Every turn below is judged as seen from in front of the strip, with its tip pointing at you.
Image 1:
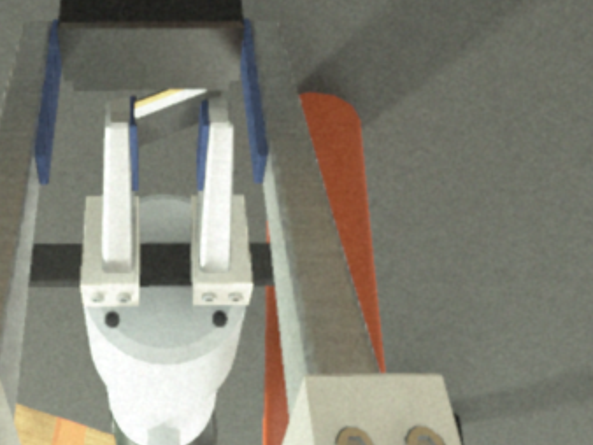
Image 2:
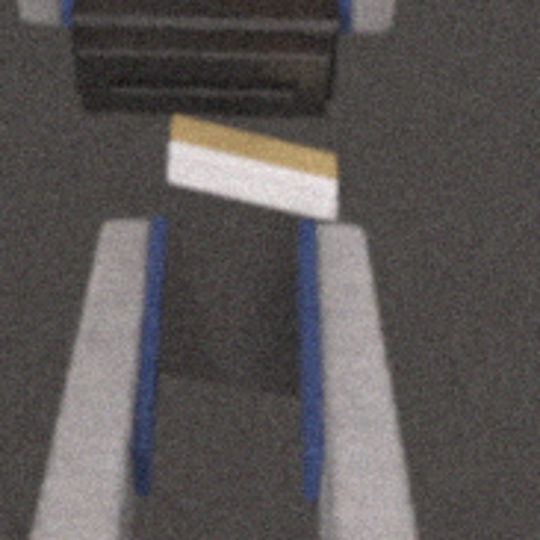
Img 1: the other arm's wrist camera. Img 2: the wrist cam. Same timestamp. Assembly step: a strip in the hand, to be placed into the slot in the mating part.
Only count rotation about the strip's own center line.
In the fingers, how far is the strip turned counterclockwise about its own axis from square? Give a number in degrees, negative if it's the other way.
+21.6
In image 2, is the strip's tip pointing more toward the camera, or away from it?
away
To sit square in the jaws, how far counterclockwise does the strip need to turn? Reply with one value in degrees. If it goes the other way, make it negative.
-21.6
